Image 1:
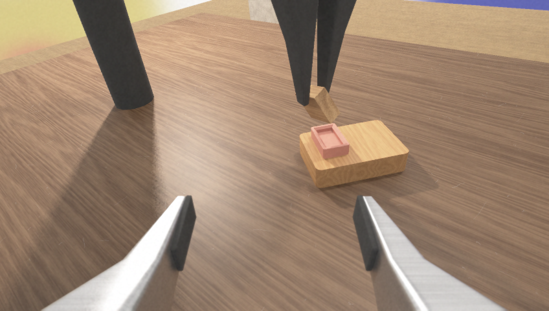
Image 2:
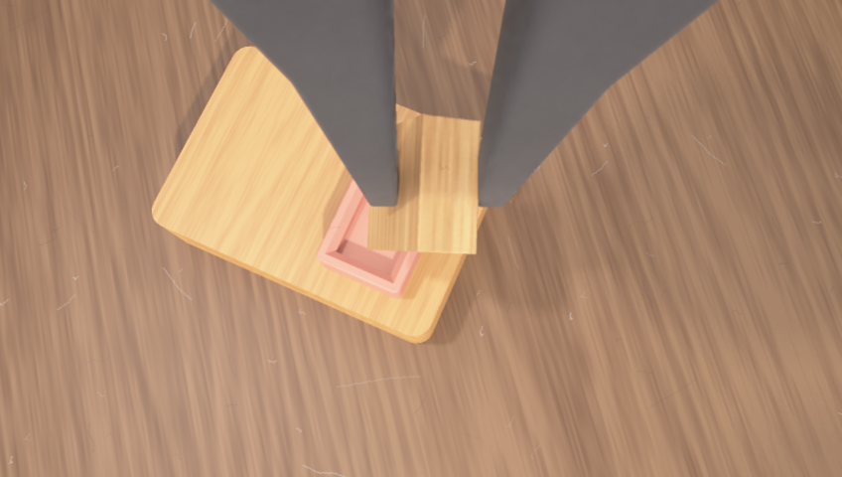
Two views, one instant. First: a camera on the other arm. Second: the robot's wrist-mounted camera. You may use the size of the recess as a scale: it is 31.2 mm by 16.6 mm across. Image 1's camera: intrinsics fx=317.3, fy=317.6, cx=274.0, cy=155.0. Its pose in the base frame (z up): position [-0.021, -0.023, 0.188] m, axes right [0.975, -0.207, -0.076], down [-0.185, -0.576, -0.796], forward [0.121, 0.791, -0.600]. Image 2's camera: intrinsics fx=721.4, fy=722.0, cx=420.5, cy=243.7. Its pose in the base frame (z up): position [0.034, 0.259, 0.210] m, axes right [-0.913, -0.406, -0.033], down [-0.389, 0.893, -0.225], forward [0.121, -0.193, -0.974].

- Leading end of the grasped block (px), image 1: [325, 115]
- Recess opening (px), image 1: [329, 135]
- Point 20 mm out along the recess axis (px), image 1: [330, 117]
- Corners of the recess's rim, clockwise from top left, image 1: [316, 128], [332, 125], [343, 142], [326, 145]
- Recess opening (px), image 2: [385, 211]
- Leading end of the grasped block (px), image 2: [394, 193]
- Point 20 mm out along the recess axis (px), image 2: [379, 189]
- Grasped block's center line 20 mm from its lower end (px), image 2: [428, 188]
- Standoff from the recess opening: 22.4 mm
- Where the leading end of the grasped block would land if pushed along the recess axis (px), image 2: [400, 217]
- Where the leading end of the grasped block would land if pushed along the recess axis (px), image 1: [325, 136]
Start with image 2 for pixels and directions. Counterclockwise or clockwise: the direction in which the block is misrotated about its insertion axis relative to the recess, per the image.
counterclockwise
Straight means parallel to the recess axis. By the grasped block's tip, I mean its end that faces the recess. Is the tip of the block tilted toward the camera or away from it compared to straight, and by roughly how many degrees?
Away from the camera, 20°
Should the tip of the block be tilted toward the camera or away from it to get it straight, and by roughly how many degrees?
Toward the camera, 20°
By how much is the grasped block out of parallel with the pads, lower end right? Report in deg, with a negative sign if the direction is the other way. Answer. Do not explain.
-23
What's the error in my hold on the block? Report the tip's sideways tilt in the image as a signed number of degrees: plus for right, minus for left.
-21°
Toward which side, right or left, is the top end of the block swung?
right
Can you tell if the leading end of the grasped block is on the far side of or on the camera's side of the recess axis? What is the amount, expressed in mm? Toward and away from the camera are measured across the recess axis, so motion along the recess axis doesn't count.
2.8 mm to the camera's side
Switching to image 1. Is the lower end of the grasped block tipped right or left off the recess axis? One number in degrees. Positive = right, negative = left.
27
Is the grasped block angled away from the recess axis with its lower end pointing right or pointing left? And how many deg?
27° right
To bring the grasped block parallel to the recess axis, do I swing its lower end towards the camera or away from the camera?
Towards
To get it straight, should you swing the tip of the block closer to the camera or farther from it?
closer
